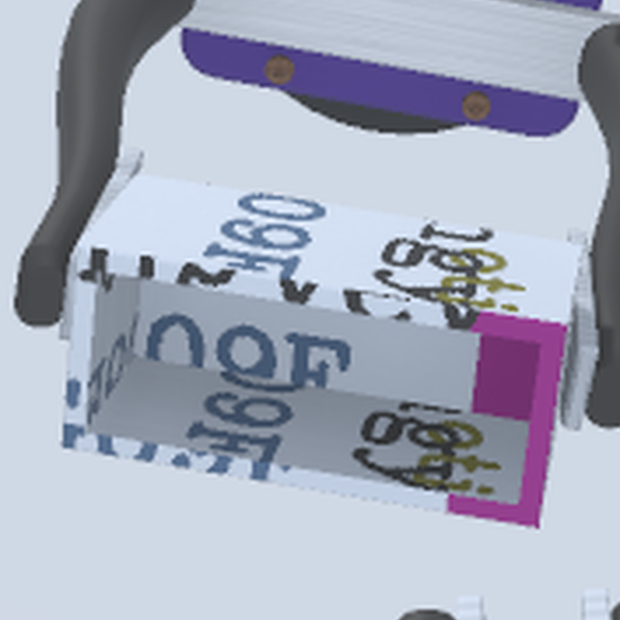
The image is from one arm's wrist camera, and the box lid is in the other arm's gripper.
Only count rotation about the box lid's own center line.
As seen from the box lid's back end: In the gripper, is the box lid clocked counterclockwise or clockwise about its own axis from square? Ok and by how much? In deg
4° clockwise
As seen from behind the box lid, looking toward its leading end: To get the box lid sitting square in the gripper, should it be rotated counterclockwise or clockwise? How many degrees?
4° counterclockwise
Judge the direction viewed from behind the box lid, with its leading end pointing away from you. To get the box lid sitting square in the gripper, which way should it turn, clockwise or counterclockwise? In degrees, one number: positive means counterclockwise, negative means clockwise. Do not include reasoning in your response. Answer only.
+4
